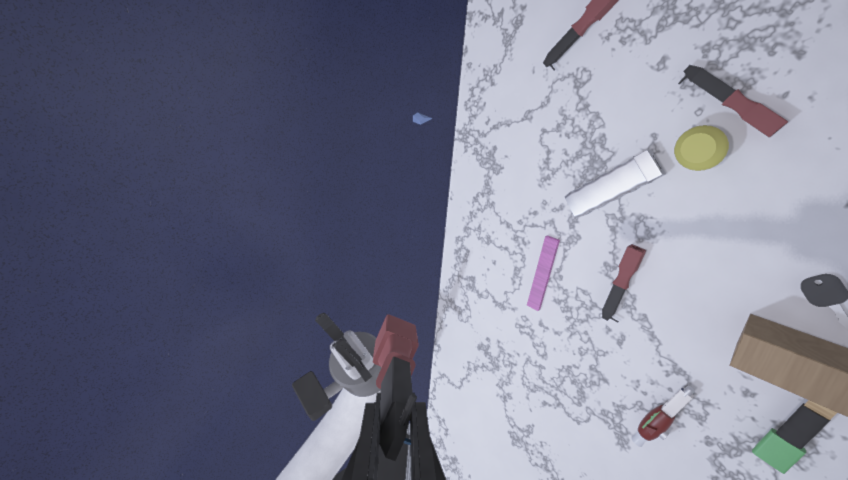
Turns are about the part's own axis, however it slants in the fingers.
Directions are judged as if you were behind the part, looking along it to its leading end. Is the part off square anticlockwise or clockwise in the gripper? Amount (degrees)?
22.1° clockwise

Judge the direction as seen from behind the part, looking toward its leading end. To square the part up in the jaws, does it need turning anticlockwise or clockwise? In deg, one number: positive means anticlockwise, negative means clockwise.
22.1

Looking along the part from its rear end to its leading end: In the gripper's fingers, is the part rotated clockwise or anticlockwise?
Clockwise
